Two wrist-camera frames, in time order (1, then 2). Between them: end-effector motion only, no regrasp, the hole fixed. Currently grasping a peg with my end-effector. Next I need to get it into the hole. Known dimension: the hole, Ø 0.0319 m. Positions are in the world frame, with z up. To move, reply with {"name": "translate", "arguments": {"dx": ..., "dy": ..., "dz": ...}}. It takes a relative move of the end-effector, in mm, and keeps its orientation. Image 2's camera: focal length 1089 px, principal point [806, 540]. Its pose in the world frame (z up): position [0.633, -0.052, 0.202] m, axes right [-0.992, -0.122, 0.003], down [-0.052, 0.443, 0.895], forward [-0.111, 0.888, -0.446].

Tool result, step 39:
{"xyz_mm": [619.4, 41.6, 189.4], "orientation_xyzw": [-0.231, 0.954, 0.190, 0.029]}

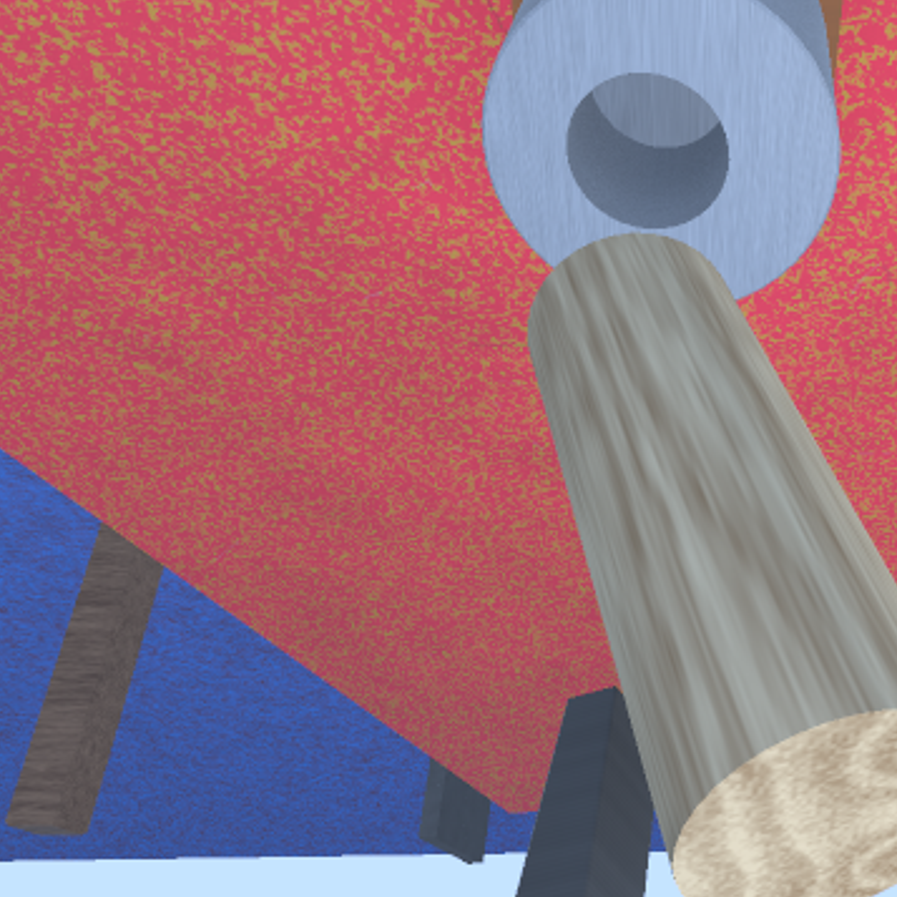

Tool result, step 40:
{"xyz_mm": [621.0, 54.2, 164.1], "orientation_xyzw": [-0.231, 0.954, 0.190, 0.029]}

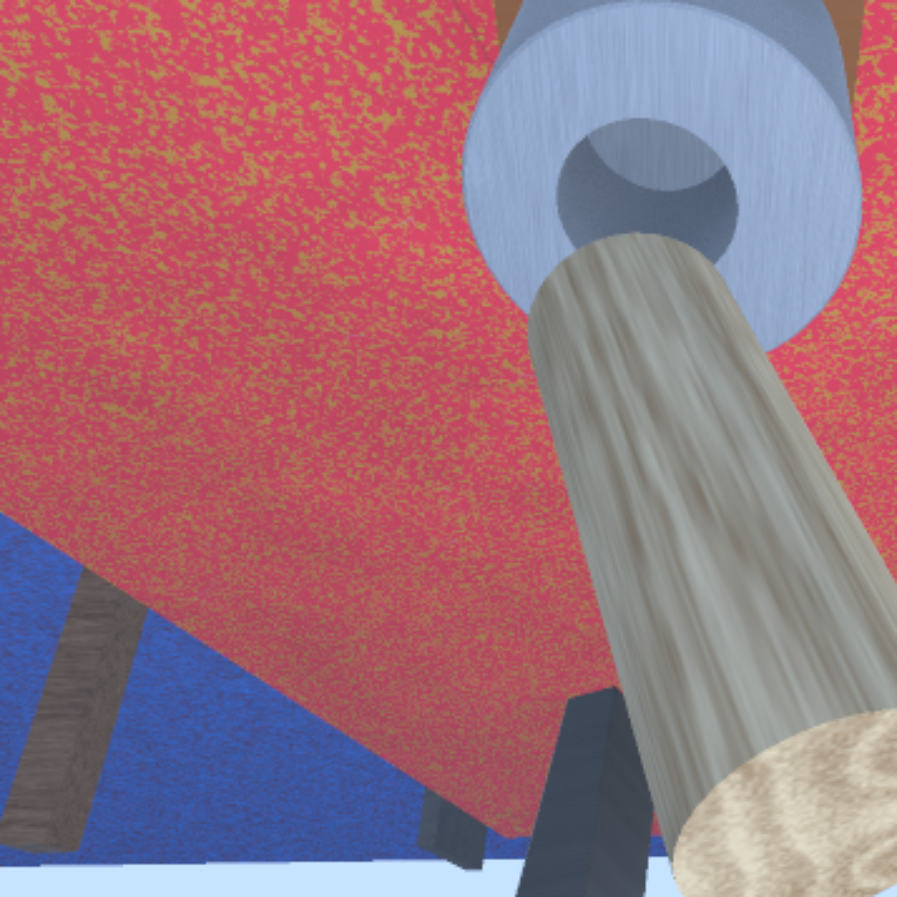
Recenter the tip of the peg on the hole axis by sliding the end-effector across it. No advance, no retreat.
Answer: {"name": "translate", "arguments": {"dx": 0.4, "dy": -1.0, "dz": -0.3}}
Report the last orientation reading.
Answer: [-0.231, 0.954, 0.190, 0.029]
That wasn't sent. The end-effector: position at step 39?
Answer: [619.4, 41.6, 189.4]
